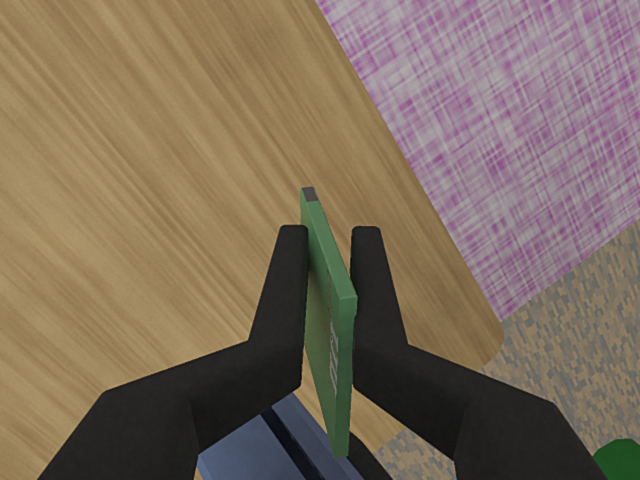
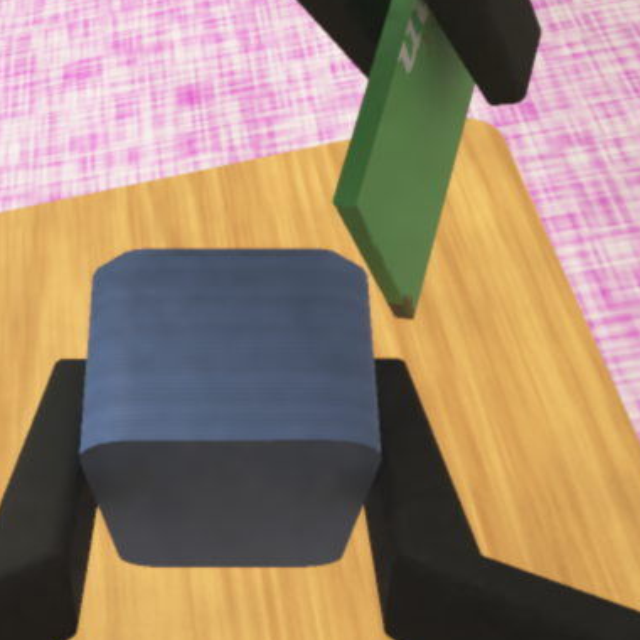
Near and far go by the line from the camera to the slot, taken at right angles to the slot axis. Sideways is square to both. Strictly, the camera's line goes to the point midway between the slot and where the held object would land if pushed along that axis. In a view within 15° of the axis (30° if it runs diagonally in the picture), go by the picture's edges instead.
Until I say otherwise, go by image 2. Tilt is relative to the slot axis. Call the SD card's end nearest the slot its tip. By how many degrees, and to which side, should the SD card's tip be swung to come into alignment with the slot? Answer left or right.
18 degrees, right

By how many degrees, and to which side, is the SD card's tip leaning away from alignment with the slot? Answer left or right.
18 degrees, left

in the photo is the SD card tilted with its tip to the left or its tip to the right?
left

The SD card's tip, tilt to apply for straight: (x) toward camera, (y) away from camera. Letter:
x

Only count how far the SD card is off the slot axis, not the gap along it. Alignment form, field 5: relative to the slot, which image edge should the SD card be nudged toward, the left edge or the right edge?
Left edge

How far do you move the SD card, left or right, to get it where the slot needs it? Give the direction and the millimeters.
8.8 mm left

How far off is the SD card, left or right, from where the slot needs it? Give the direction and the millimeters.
8.8 mm right
